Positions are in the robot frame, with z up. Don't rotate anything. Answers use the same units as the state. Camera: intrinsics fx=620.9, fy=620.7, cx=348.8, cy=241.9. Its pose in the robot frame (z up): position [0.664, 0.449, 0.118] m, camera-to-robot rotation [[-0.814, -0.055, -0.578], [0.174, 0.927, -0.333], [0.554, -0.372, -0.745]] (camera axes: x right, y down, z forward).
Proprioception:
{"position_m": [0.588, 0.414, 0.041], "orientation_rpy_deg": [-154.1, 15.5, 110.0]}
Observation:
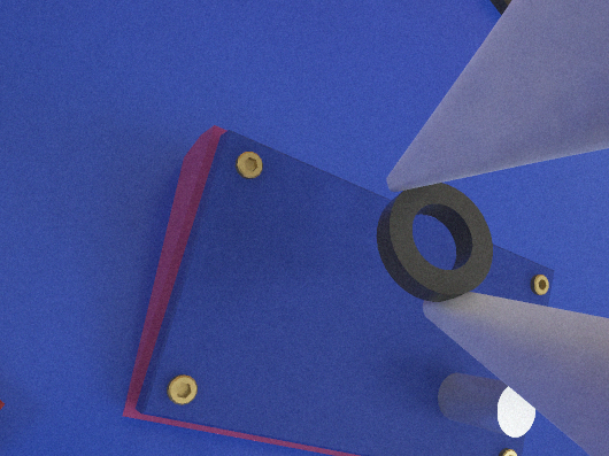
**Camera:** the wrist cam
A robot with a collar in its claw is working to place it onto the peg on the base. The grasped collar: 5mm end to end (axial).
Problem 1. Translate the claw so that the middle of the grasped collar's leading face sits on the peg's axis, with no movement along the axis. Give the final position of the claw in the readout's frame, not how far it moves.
[0.561, 0.445, 0.033]
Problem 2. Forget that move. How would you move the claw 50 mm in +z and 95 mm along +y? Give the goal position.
[0.588, 0.509, 0.091]
